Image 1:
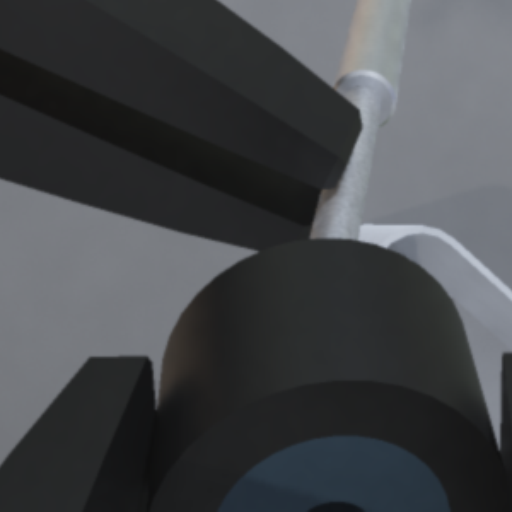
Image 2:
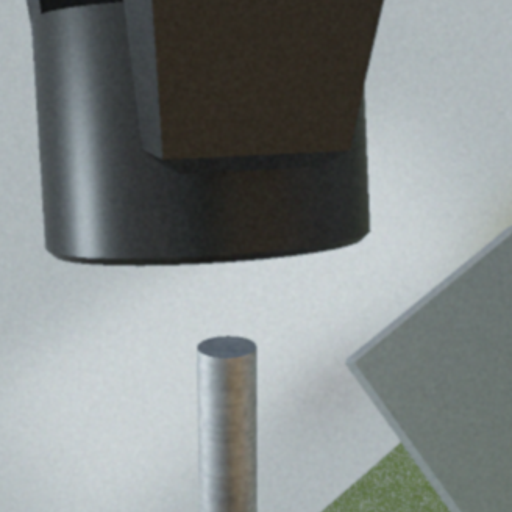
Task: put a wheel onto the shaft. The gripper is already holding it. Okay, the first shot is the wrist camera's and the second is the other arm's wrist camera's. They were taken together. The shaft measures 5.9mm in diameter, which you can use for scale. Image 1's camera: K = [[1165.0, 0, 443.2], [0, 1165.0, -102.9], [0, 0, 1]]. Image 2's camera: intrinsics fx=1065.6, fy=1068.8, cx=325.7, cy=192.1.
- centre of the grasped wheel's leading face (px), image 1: (317, 368)
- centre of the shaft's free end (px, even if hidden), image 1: (317, 317)
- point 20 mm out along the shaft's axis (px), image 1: (290, 446)
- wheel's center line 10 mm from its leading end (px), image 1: (323, 439)
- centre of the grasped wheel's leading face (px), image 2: (211, 244)
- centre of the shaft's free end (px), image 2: (226, 346)
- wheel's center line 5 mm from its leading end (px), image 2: (208, 192)
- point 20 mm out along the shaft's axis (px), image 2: (224, 143)
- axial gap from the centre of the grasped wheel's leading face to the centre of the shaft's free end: 10.0 mm
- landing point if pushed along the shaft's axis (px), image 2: (212, 343)
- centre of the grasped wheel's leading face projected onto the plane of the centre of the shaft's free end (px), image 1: (328, 309)
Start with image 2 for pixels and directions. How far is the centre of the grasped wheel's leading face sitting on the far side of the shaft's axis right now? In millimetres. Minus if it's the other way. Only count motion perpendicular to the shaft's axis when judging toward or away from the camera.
0.8
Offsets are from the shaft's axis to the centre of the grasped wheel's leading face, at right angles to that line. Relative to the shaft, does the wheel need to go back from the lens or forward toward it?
Forward toward the lens, 0.8 mm.
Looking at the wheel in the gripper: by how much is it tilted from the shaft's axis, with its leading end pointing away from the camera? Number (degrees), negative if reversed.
-10
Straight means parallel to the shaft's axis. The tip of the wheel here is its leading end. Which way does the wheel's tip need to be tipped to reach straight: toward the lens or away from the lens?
Away from the lens, by 10°.
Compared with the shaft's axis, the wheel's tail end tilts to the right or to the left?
left
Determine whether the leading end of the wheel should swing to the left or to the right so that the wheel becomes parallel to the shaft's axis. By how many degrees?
2° left
